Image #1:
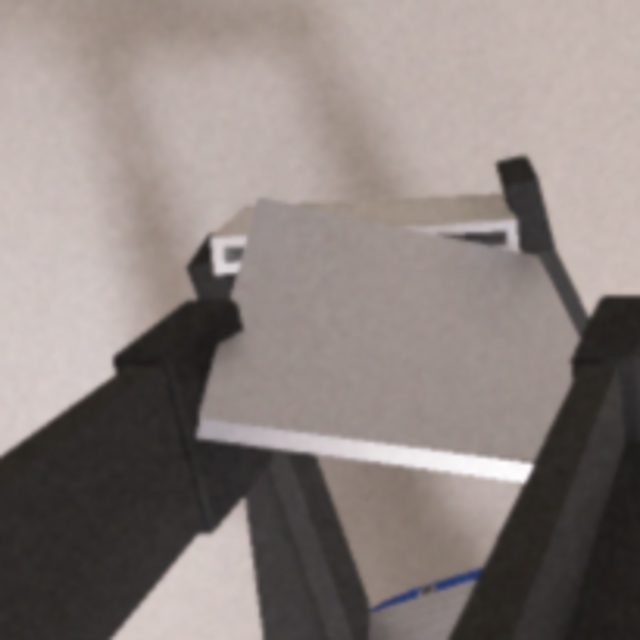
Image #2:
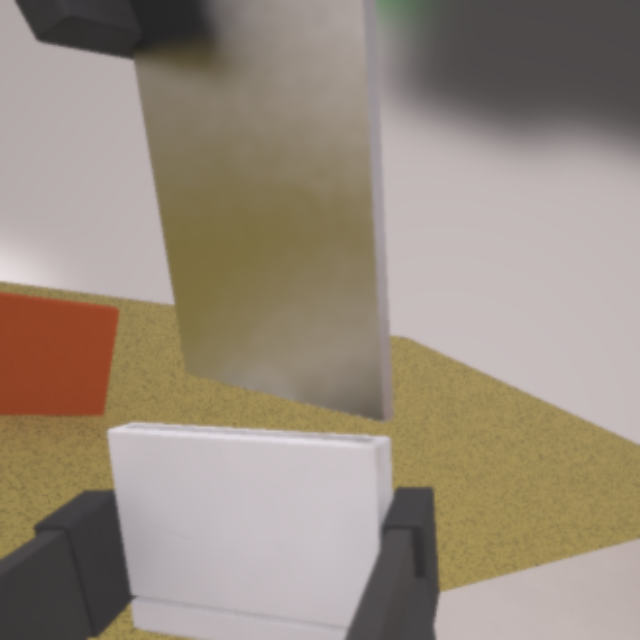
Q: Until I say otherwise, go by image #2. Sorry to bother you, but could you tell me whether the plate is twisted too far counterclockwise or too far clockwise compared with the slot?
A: Clockwise

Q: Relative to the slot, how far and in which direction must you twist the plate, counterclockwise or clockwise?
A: Twist it 16.9° counterclockwise.

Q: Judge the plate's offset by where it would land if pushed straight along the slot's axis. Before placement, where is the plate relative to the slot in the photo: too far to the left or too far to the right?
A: It's too far to the right.

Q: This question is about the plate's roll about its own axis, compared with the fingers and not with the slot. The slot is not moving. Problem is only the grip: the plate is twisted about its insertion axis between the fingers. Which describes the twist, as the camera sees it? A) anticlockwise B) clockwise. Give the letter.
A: B

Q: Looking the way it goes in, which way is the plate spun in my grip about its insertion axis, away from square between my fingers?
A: Clockwise

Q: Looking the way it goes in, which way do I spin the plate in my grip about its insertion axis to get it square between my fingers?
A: Counterclockwise

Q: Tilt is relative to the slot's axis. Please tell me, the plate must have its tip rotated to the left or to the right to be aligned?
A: To the left.

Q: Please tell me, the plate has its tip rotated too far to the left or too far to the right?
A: Too far to the right.

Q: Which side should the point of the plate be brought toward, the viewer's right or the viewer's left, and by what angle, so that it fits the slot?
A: The viewer's left, 2.2°

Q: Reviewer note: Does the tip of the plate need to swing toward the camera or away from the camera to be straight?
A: The tip needs to swing 9.0° toward the camera.

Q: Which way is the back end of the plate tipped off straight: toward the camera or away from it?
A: The back end is tipped toward the camera.

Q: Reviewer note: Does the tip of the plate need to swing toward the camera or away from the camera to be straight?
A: The tip needs to swing 9.0° toward the camera.
